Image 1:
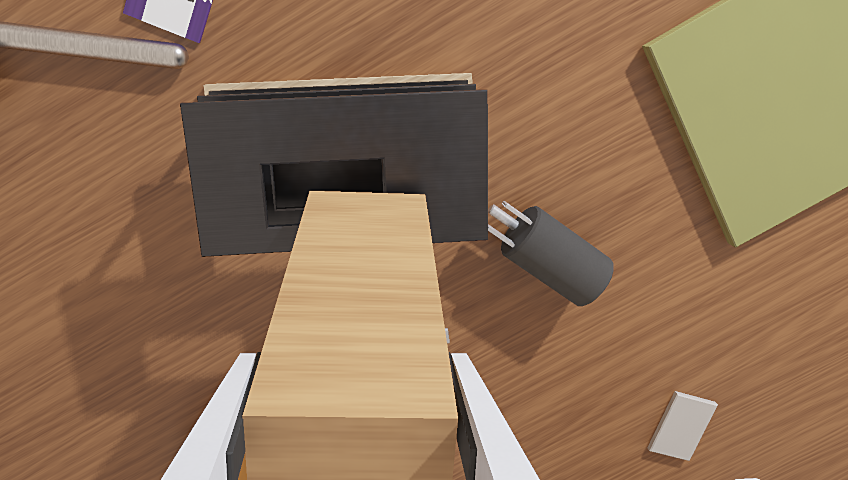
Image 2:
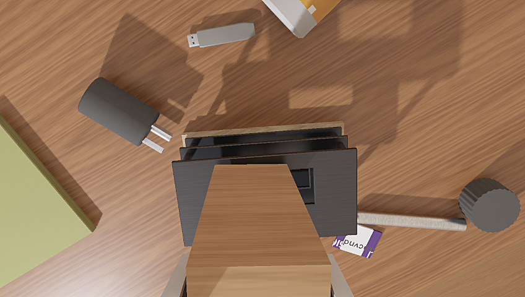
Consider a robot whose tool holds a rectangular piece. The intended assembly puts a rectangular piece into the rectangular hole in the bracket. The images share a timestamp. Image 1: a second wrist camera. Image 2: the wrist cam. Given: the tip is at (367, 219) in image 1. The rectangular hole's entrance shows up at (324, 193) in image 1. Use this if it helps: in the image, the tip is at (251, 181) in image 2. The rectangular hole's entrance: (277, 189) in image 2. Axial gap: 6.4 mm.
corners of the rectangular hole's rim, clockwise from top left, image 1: (261, 165), (383, 159), (386, 220), (267, 227)
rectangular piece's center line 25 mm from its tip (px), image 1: (365, 248)
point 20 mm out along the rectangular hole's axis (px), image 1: (322, 207)
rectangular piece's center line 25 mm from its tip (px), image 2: (251, 194)
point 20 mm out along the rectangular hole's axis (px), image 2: (279, 204)
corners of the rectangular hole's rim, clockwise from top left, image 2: (238, 173), (313, 168), (314, 204), (242, 209)
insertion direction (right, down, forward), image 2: [0.00, -0.32, 0.95]
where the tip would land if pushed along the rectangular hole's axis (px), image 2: (251, 177)
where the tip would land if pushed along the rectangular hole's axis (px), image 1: (367, 214)

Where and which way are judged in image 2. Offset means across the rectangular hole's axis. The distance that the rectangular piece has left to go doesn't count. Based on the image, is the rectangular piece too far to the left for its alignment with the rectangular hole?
Yes

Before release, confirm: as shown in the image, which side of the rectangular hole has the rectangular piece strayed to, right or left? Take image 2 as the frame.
Left

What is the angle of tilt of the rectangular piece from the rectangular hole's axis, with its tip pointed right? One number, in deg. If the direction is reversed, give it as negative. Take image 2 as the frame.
-2

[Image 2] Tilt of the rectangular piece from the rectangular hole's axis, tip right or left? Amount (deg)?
2° left

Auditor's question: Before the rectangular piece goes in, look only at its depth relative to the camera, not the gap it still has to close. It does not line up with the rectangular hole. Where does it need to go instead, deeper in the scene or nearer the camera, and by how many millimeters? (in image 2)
Deeper in the scene, 8.4 mm

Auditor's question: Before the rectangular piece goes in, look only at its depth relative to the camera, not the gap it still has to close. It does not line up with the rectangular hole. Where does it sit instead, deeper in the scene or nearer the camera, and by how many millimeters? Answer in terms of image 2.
Nearer the camera, 8.4 mm

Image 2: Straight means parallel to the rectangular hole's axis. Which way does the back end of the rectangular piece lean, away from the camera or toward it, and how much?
Toward the camera, 7 degrees.

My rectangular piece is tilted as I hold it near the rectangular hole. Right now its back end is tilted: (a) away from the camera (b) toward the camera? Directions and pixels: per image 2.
b

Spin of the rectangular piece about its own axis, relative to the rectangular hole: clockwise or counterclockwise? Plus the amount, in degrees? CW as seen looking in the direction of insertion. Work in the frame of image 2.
4° clockwise

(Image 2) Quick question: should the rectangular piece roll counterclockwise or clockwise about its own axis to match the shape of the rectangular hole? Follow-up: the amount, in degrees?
4° counterclockwise

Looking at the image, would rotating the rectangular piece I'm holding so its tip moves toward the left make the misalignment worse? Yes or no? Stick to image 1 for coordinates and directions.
No

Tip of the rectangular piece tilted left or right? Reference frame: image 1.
Right

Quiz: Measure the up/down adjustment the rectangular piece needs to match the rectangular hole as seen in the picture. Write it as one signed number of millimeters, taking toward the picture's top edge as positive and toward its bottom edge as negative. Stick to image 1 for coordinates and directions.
+8.4 mm

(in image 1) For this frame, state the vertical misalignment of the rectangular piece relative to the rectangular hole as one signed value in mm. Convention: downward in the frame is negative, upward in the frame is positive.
-8.4 mm
